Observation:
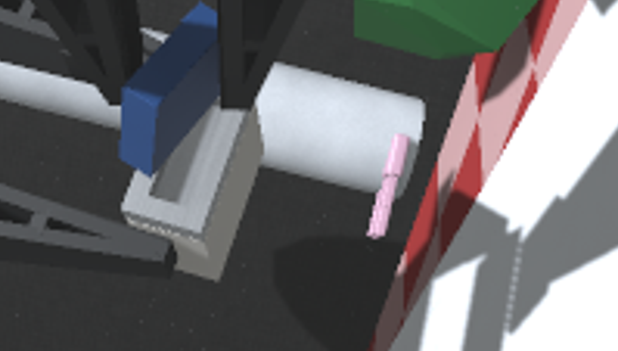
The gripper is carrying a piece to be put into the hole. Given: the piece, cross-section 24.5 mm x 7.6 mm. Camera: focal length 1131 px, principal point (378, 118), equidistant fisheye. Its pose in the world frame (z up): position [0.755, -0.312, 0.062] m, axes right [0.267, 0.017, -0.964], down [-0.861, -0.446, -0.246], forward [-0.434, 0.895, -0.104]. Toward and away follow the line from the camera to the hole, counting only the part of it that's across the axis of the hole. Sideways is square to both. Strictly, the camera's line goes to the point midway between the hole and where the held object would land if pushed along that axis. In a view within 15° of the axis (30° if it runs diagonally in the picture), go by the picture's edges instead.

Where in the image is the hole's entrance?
(188, 147)
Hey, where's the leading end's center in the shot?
(170, 126)
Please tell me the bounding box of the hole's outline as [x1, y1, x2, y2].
[148, 90, 227, 207]
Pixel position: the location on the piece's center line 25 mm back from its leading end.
(178, 54)
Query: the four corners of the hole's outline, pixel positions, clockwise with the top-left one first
(189, 90), (227, 100), (187, 207), (148, 195)
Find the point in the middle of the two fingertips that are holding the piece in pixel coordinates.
(181, 78)
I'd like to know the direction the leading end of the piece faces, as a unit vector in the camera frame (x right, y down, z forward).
[-0.21, 0.54, 0.82]
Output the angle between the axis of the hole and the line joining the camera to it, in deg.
25 deg
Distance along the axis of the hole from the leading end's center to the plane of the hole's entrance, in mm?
12.3 mm
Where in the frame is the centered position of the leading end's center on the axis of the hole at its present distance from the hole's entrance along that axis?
(179, 122)
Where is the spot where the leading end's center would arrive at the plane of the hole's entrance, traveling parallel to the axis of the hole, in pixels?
(179, 151)
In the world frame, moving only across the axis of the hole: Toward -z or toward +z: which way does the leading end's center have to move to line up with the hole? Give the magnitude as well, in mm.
-z, 1.6 mm
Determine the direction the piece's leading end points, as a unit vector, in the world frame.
[-0.87, 0.49, -0.01]
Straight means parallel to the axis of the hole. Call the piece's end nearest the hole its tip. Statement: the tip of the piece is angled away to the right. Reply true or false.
false
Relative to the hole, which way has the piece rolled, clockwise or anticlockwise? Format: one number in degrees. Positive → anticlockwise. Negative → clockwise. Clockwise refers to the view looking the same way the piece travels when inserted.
-14
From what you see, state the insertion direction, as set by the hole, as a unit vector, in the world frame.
[-0.77, 0.62, -0.18]
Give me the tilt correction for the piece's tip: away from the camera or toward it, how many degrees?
Away from the camera, 3°
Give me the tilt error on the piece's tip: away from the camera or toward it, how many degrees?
Toward the camera, 3°
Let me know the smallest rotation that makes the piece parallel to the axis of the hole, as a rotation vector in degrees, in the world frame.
[-5, -9, -9]
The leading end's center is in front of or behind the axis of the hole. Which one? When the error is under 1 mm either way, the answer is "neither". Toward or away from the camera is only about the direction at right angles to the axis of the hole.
neither
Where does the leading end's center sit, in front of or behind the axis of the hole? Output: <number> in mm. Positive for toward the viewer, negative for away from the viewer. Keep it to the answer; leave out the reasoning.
0.3
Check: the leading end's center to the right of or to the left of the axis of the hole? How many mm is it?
Left, 2.1 mm
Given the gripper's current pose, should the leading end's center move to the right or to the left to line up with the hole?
Right
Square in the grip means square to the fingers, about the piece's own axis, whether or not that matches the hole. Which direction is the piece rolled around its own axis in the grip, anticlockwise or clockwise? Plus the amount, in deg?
Clockwise, 30 deg
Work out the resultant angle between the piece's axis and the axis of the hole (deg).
14 deg
